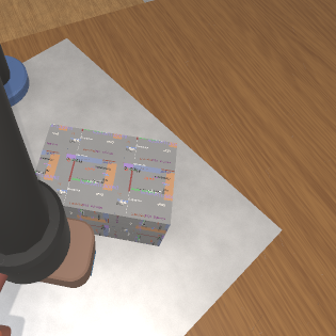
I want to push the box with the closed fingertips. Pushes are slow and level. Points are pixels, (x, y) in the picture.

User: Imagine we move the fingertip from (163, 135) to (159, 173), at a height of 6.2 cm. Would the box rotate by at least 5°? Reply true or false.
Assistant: true

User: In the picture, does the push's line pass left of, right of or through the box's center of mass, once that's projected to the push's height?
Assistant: Right of it

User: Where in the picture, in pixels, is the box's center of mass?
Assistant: (105, 185)

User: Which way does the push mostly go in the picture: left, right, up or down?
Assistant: down
